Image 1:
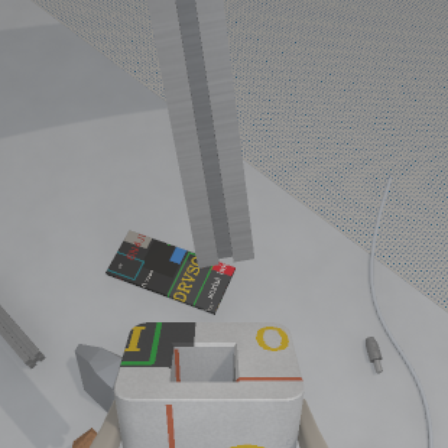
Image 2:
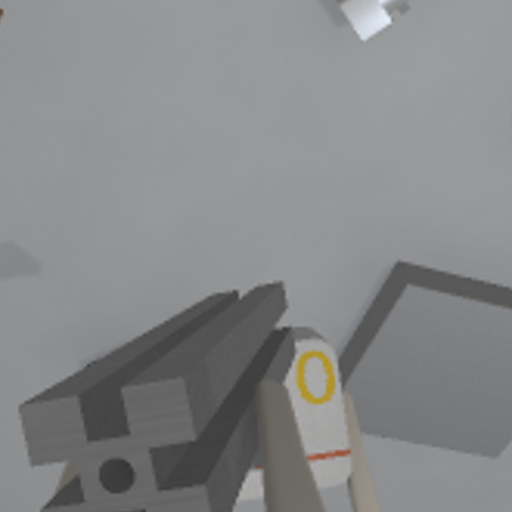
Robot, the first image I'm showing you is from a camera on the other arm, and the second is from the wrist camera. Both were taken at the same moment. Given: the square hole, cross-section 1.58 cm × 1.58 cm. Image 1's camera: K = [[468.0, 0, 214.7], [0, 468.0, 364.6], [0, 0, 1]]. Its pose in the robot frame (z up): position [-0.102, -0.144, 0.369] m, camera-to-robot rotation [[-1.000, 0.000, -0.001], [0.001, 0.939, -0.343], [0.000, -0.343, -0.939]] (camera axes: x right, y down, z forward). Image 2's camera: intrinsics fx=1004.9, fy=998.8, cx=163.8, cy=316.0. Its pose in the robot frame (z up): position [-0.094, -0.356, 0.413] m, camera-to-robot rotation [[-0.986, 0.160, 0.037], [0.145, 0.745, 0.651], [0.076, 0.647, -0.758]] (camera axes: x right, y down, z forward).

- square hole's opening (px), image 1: (203, 361)
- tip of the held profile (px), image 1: (224, 253)
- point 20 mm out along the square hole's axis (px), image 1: (202, 288)
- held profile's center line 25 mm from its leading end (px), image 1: (209, 157)
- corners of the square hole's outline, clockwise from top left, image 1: (173, 344), (234, 344), (236, 380), (169, 380)
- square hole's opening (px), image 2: (242, 436)
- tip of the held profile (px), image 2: (253, 323)
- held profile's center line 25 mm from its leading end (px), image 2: (240, 337)
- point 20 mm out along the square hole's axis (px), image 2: (248, 457)
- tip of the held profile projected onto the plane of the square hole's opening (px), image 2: (248, 314)
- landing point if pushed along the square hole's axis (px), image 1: (224, 308)
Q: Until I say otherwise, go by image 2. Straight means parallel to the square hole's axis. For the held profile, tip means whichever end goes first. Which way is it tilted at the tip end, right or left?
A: right
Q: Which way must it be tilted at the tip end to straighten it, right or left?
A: left
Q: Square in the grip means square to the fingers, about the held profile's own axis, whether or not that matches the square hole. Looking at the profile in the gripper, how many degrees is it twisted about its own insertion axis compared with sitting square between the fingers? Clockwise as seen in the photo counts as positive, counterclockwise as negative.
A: -11.2°
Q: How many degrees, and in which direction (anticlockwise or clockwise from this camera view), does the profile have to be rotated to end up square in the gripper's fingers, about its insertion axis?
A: 11.2°, clockwise
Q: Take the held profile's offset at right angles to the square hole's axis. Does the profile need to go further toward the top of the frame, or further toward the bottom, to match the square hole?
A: Further toward the bottom
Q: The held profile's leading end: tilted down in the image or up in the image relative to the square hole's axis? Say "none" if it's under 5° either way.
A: none
